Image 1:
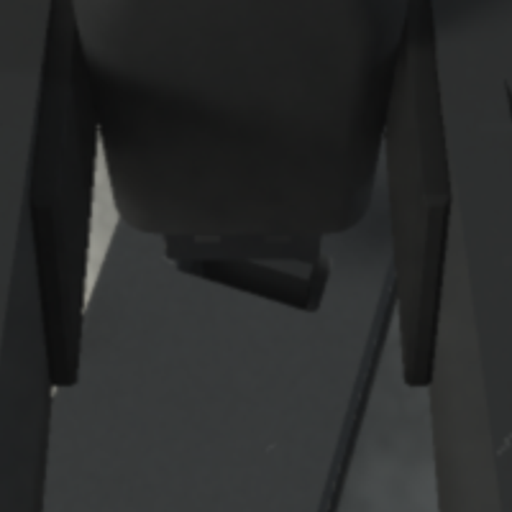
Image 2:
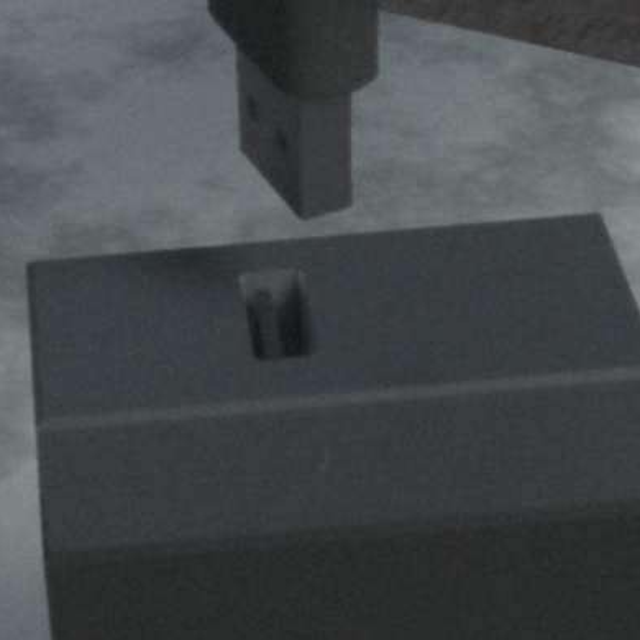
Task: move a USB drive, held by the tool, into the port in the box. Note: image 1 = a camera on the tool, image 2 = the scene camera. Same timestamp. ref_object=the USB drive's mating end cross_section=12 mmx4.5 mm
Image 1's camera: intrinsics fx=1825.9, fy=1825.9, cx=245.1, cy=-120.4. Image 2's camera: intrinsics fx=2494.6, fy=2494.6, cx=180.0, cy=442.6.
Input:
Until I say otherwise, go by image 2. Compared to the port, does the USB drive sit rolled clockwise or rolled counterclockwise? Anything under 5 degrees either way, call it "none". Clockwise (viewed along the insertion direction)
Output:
counterclockwise
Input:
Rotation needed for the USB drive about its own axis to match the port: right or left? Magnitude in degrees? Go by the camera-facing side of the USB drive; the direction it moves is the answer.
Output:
17.9 degrees left
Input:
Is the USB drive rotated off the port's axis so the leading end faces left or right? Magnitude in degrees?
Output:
0.0 degrees
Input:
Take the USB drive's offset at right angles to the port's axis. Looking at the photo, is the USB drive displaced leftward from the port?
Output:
No
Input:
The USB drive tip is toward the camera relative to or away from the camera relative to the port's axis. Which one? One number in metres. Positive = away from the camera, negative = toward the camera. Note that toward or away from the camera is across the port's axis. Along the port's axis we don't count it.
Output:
-0.0003
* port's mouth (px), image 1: (253, 262)
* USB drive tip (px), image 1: (242, 232)
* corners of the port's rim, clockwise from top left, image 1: (192, 211), (334, 256), (316, 314), (172, 269)
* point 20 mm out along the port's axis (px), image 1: (254, 186)
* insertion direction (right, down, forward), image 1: [0.00, 0.47, 0.88]
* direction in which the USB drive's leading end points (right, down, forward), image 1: [0.00, 0.47, 0.88]
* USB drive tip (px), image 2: (294, 179)
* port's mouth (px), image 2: (278, 313)
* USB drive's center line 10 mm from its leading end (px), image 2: (292, 68)
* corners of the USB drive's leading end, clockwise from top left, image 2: (238, 151), (289, 138), (353, 209), (300, 223)
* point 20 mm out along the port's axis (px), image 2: (271, 101)
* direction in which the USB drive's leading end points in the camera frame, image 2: [0.05, 0.79, 0.61]
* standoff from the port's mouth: 0.0130 m
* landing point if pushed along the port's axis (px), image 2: (298, 314)
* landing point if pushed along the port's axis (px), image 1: (243, 278)
